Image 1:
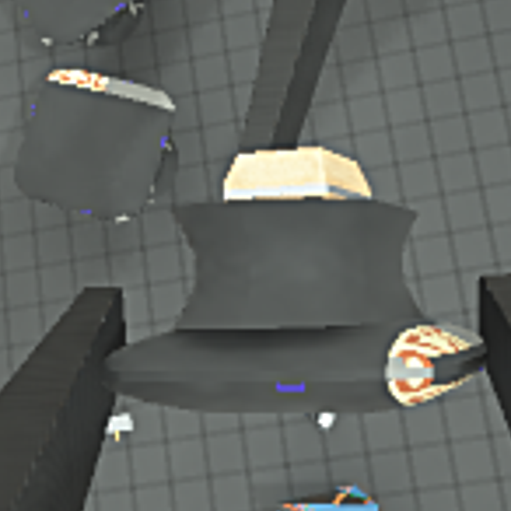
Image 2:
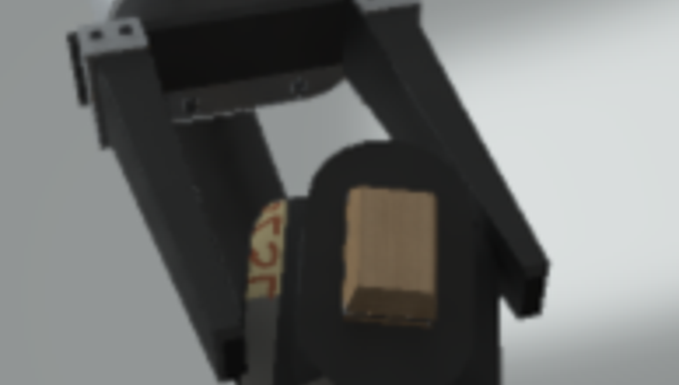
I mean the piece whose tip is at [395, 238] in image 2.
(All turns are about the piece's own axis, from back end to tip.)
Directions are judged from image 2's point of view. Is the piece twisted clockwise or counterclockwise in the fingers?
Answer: Clockwise
